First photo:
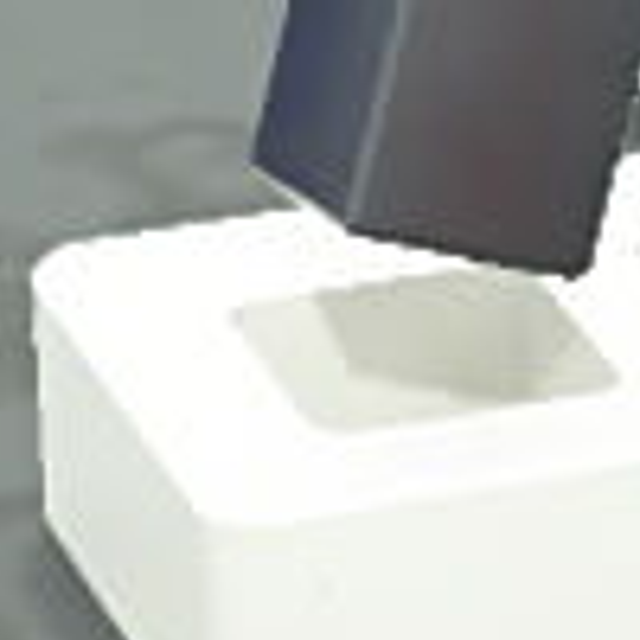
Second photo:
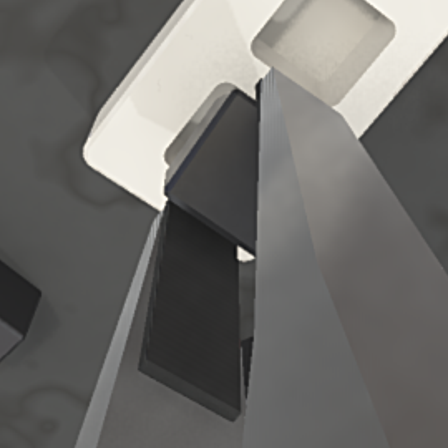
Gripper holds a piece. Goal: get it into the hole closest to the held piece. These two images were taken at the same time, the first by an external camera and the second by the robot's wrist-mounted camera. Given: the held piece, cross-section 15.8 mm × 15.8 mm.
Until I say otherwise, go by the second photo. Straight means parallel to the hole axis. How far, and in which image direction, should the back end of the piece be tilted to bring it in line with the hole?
4° to the left

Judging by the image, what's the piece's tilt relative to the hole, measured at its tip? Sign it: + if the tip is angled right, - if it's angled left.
-4°

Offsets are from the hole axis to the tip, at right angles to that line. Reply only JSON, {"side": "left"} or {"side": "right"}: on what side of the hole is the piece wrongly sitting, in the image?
{"side": "left"}

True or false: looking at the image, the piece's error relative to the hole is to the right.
False

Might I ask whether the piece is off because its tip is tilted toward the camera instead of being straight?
No

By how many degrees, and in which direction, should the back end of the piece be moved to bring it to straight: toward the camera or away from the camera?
22°, away from the camera
